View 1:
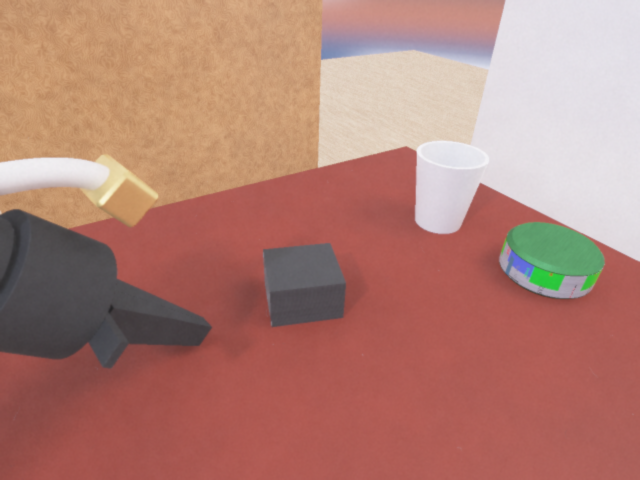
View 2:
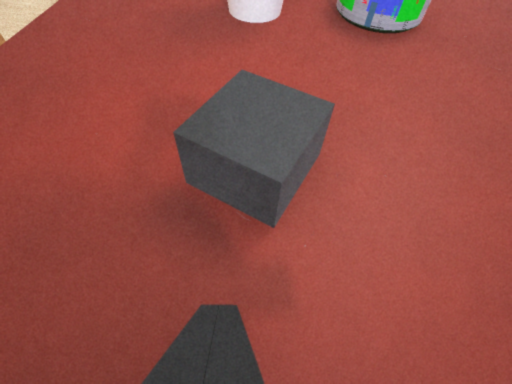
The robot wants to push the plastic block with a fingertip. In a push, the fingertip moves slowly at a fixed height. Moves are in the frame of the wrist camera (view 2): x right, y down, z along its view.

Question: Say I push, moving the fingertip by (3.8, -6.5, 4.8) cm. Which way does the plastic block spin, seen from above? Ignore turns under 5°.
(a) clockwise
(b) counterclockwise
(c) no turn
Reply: b

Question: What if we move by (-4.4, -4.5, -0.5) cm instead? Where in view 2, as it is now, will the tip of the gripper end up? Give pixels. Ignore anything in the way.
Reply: (103, 213)

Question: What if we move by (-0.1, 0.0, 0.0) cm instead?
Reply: (218, 323)
